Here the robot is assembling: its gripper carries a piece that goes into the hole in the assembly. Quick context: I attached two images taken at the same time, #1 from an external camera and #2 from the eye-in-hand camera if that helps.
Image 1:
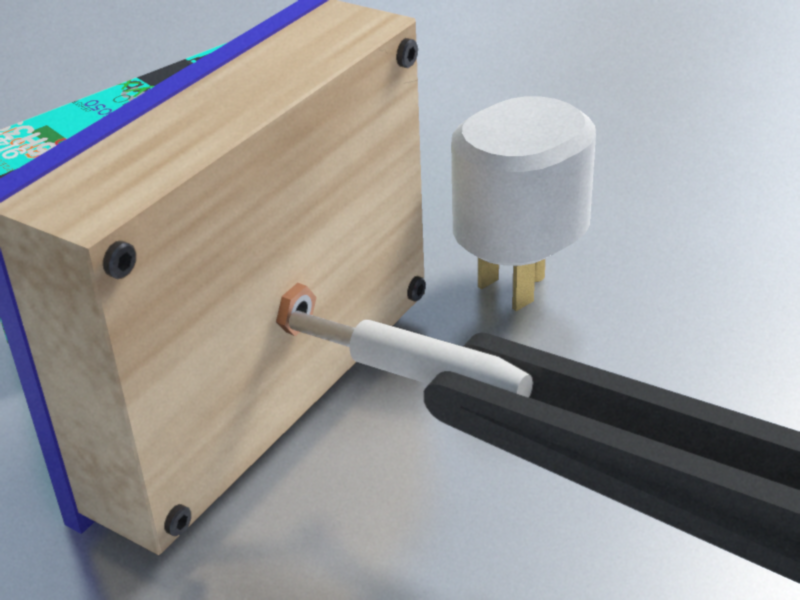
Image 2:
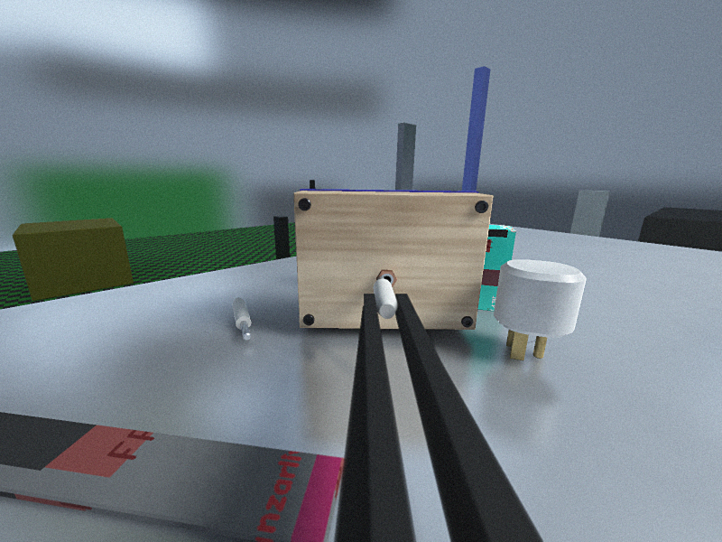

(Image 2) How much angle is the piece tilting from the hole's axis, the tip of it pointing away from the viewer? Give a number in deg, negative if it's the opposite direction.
7.1
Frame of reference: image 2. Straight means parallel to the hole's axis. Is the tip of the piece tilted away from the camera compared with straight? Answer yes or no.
yes
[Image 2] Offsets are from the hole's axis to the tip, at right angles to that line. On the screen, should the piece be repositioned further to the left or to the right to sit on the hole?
It should be repositioned further to the right.
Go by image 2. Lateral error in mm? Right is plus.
-3.1 mm
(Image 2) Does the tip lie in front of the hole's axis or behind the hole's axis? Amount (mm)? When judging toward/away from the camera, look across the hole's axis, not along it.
in front, 0.9 mm
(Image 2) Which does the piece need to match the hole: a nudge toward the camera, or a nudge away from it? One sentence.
It needs a nudge away from the camera.
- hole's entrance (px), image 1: [301, 311]
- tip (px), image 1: [293, 319]
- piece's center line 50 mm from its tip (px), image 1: [502, 383]
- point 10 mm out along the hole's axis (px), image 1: [340, 326]
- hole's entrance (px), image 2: [386, 279]
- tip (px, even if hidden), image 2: [380, 279]
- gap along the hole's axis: 0.3 mm
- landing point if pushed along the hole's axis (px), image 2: [380, 279]
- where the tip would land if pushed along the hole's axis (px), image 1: [291, 319]
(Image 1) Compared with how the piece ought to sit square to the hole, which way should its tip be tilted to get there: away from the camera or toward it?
Toward it
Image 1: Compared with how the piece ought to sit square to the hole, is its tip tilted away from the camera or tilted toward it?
Away from the camera
